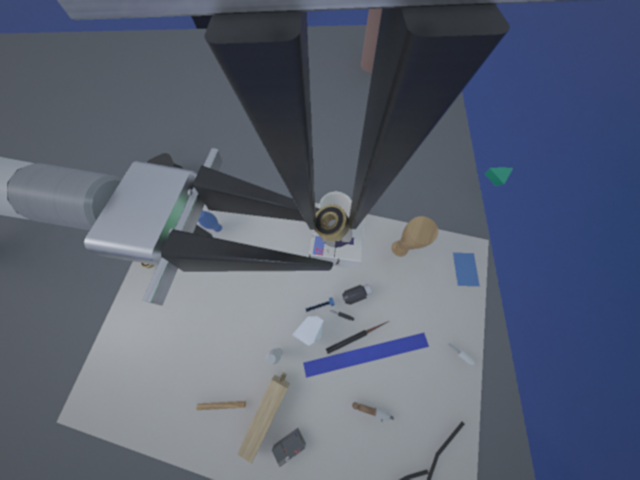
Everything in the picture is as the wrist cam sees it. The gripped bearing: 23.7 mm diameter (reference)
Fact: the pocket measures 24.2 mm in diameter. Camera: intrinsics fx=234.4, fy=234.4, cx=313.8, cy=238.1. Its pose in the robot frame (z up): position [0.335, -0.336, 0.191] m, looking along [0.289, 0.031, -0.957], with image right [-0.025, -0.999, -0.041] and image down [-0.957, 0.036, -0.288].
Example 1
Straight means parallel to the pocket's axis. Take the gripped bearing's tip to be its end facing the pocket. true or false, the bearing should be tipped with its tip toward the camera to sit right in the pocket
true
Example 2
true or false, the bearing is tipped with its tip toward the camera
false
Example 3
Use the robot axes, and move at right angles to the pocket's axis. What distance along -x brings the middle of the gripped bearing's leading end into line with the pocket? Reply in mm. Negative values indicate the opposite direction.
0.0
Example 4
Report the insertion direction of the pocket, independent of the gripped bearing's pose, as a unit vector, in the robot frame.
[-0.15, 0.01, -0.99]
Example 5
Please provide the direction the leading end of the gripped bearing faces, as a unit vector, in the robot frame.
[-0.08, -0.36, -0.93]
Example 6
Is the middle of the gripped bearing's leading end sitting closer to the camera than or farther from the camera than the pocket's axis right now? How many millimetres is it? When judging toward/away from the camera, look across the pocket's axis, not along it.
0.3 mm closer
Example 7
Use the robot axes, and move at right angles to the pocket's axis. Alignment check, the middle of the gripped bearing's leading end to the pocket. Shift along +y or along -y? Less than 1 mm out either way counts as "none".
-y
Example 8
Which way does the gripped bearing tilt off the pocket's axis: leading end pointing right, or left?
right
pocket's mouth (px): [336, 232]
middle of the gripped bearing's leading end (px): [333, 225]
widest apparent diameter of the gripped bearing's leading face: 34 px
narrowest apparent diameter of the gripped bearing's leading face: 29 px
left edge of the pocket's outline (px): [319, 231]
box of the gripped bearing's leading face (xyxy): [317, 210, 350, 241]
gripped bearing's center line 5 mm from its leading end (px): [331, 222]
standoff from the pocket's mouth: 11.0 mm
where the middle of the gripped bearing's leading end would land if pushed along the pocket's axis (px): [333, 232]
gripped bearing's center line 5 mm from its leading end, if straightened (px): [333, 222]
